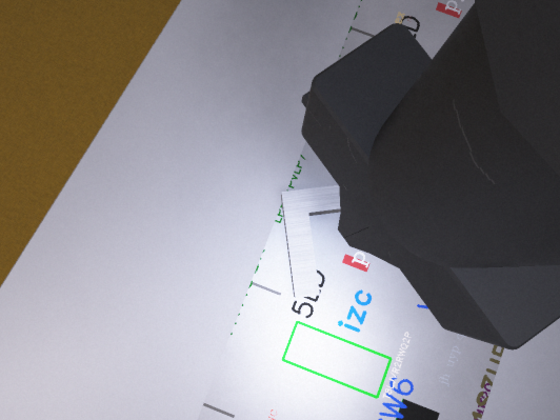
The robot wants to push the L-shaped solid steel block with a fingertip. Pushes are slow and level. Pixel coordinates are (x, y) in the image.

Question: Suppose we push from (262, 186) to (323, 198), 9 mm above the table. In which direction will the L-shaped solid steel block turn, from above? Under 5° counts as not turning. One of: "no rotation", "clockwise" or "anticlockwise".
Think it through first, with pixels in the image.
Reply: In the image, it goes mostly right.
The center of mass is at (318, 224).
The push's line passes above the center of mass.
Pushing right, above the center of mass, turns it clockwise.
Answer: clockwise
